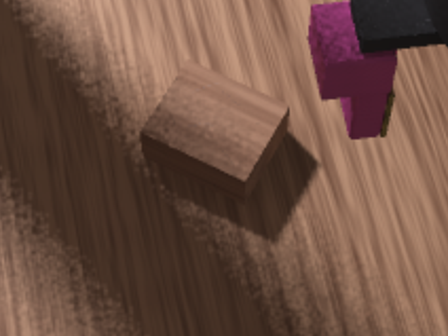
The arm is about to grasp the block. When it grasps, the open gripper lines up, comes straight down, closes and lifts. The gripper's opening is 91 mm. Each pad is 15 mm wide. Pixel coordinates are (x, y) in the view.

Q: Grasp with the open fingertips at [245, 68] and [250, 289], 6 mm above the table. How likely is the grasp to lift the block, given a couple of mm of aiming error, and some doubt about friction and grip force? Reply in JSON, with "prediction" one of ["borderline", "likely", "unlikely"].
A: {"prediction": "borderline"}
